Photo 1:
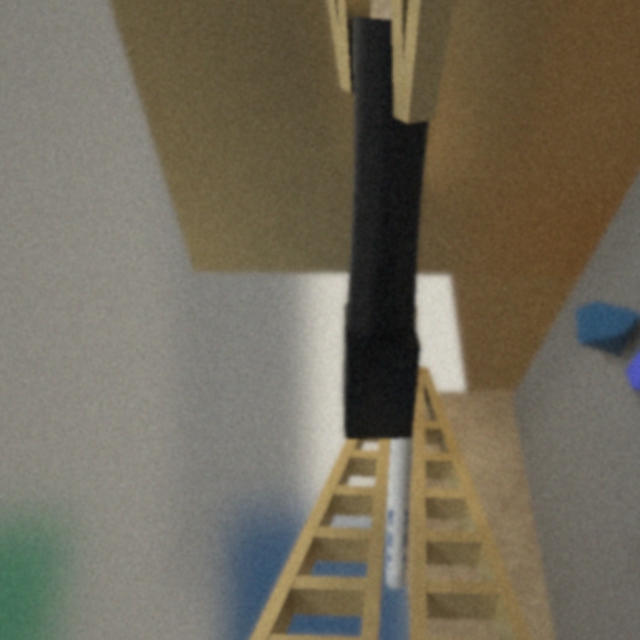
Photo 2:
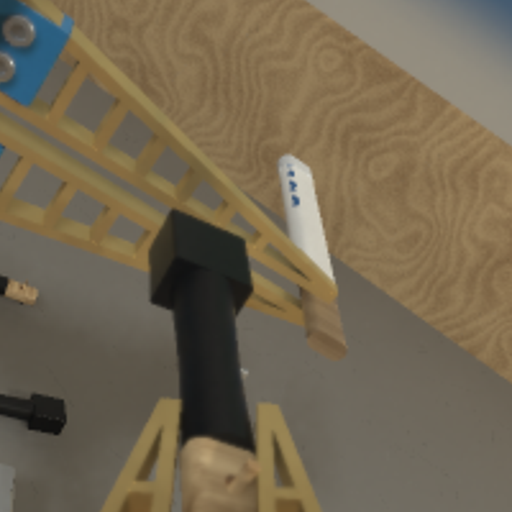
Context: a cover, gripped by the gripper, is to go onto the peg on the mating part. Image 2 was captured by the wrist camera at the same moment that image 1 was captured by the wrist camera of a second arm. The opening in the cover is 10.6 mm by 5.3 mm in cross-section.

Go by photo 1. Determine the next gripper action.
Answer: Tilt the cover's tail end 2° left and 6° closer to the camera, pivoting on its leading end. Roll it 7° clockwise, as seen from its tail end. Shift the cover 0.59 cm right and 3.86 cm farther from the camera. Then push it straight on.
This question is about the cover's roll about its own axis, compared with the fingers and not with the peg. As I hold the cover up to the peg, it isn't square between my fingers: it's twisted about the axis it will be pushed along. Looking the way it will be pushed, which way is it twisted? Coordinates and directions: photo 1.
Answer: Clockwise
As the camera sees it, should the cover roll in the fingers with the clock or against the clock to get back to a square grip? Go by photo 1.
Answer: against the clock
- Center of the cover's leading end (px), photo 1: [375, 411]
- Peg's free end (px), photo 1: [407, 312]
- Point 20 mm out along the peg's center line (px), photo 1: [410, 232]
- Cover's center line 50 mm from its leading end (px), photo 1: [392, 116]
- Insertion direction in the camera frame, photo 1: [-0.05, 0.82, 0.57]
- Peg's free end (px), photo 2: [327, 346]
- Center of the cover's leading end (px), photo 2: [196, 245]
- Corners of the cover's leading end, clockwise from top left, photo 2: [172, 206], [246, 238], [220, 281], [147, 252]
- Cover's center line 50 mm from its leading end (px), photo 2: [213, 408]
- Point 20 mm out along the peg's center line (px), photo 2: [337, 399]
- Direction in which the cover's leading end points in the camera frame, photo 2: [-0.10, -0.67, 0.73]
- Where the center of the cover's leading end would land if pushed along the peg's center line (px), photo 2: [197, 241]
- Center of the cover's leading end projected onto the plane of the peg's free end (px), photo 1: [375, 418]
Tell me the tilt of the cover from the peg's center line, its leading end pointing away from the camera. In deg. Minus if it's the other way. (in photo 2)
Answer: -5
